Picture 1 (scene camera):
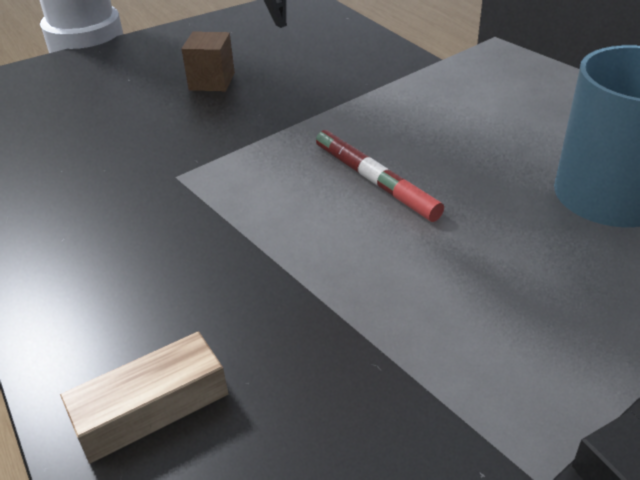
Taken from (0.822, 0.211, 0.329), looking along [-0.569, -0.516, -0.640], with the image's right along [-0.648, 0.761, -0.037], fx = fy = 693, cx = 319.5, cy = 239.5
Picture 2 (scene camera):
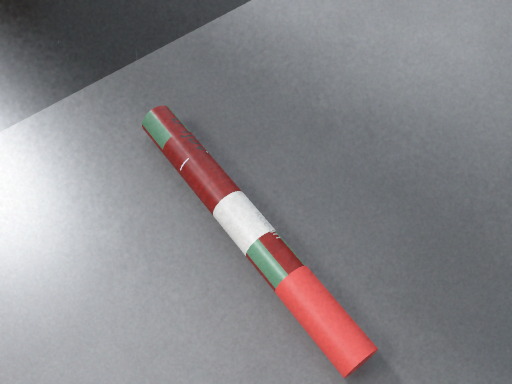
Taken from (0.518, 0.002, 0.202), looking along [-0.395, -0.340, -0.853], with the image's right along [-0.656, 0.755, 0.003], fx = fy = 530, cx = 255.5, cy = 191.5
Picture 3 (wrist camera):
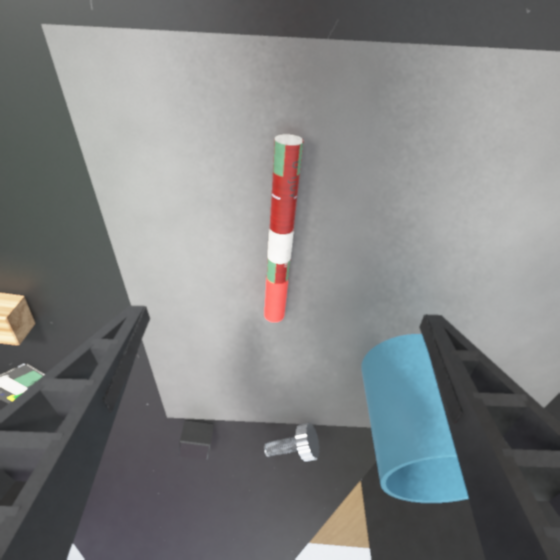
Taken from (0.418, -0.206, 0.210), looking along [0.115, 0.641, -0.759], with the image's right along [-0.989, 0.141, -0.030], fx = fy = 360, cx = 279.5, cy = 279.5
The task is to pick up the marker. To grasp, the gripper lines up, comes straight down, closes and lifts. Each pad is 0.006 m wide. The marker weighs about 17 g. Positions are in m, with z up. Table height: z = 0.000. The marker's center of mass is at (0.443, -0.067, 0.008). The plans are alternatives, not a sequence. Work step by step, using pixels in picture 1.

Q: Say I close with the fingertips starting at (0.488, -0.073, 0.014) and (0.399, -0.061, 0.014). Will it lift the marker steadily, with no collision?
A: Open fingertips: (336, 189) and (413, 145)
Their height above the table: 0.014 m
Way in: clear.
The fingers overlap it by 0.002 m from their tips.
They meet a corner or a slope.
That's too steep for friction to hold.
Answer: No.

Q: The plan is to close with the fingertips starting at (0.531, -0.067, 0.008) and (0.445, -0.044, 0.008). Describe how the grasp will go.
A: Open fingertips: (305, 226) and (398, 183)
Their height above the table: 0.008 m
Way in: a finger hits the marker at (401, 178).
Answer: A finger hits the marker on the way in.

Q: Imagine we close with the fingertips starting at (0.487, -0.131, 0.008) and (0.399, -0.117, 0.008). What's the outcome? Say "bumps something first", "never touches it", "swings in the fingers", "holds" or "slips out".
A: Open fingertips: (282, 170) and (360, 131)
Their height above the table: 0.008 m
Way in: clear.
The fingers overlap it by 0.008 m from their tips.
Width at the pads: 0.015 m
Once gripped, the pads press on it head-on.
Weight: about 17 g
Center of mass: (375, 172), 0.056 m horizontally from the middle of where it's gripped
The pads can hold that.
Answer: holds

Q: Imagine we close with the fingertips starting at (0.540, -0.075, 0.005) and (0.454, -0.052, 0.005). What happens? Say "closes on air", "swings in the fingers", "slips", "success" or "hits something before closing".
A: Open fingertips: (289, 230) and (382, 188)
Their height above the table: 0.005 m
Way in: a finger hits the marker at (386, 173).
Answer: hits something before closing
